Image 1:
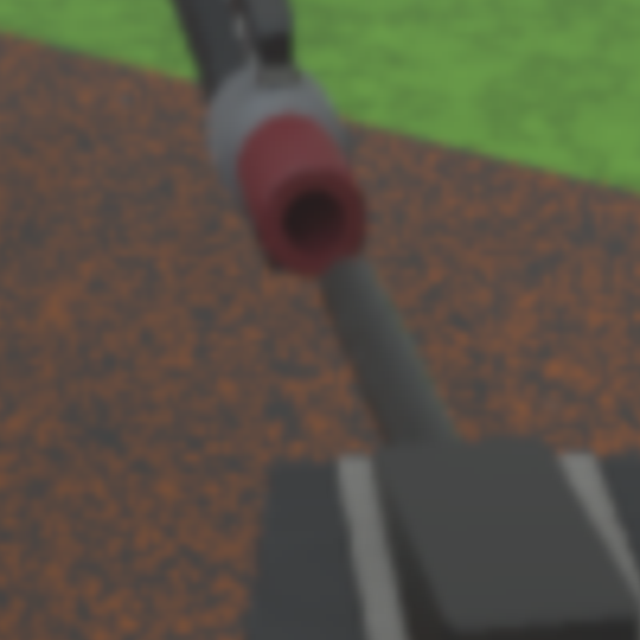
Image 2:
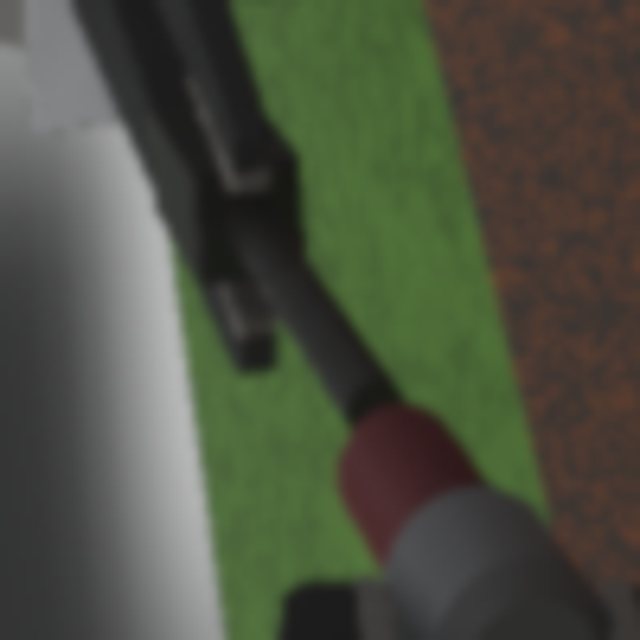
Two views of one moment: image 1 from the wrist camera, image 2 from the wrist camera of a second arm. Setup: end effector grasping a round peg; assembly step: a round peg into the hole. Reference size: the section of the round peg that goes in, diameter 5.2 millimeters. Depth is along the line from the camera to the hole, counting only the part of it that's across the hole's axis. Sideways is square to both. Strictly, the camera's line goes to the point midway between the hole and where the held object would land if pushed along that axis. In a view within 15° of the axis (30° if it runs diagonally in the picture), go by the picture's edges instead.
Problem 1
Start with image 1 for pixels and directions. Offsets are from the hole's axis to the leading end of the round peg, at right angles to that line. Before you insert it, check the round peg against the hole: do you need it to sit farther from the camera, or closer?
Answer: Closer

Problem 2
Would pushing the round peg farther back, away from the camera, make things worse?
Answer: Yes

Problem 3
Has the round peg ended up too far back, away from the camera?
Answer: Yes
